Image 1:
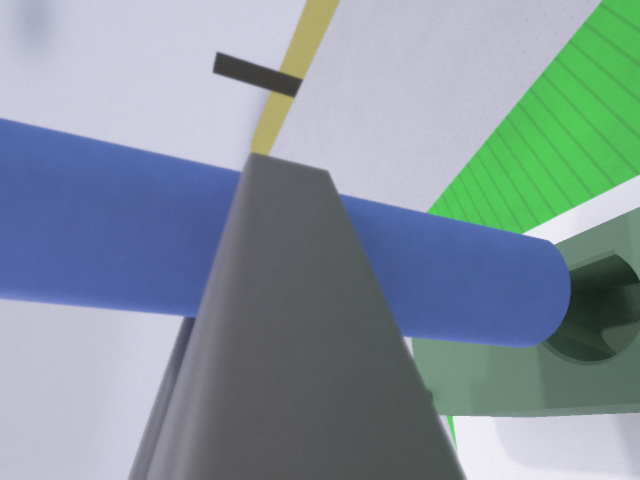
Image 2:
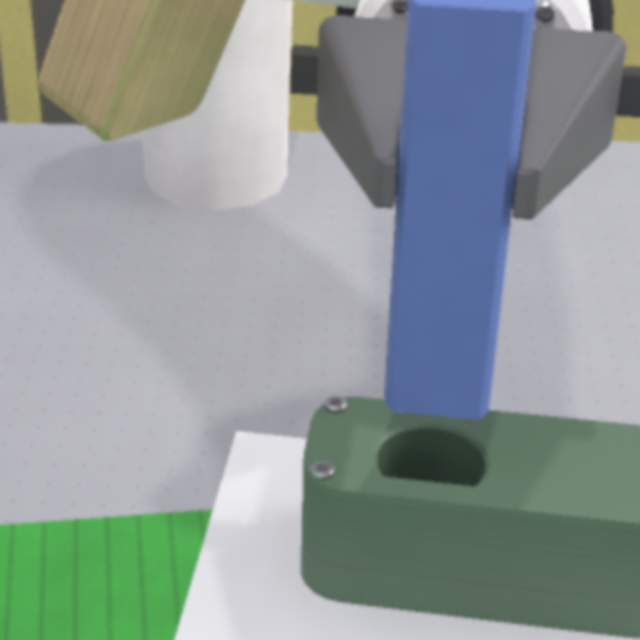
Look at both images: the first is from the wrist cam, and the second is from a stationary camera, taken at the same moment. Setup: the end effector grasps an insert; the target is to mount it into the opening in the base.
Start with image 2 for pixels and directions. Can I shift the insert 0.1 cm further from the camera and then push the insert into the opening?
Yes. It's already straight, so go ahead.
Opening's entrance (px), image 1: (578, 301)
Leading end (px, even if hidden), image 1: (517, 288)
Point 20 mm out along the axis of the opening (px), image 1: (513, 290)
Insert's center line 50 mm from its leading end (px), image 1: (302, 254)
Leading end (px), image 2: (436, 398)
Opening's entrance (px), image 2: (431, 458)
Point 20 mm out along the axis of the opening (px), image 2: (437, 392)
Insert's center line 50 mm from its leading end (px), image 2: (453, 210)
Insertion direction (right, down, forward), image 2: [0.00, 0.84, 0.55]
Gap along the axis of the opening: 1.9 cm
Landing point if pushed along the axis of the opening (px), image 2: (431, 460)
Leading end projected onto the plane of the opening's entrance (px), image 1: (577, 298)
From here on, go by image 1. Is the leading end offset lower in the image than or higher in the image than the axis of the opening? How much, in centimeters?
Higher, 0.1 cm
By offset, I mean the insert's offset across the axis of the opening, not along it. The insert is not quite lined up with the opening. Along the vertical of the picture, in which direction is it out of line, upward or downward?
Upward
